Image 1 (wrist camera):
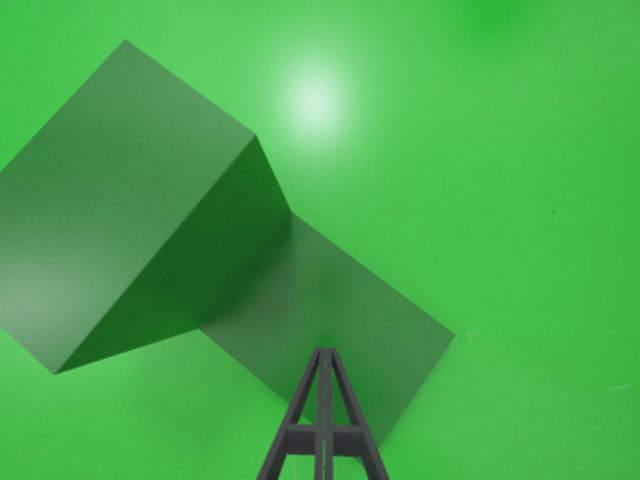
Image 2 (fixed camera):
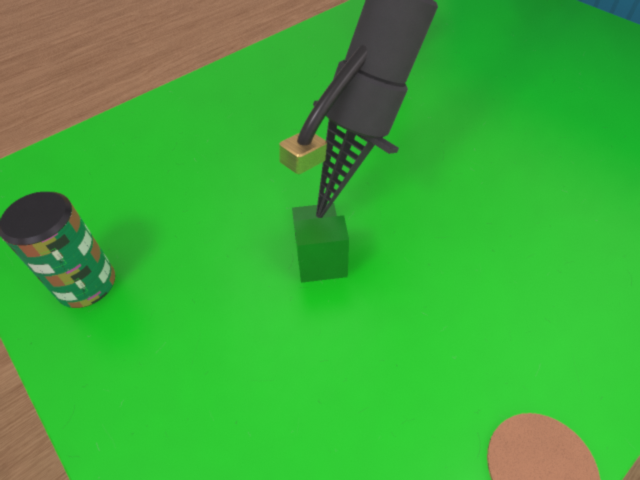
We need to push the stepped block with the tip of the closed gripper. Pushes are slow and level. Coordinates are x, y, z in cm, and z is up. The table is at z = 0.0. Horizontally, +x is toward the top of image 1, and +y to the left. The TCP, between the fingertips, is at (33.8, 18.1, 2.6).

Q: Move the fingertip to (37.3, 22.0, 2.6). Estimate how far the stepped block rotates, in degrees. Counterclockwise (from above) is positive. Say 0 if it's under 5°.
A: 0

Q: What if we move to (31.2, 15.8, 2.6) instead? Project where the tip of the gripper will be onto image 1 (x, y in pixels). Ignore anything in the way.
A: (403, 448)
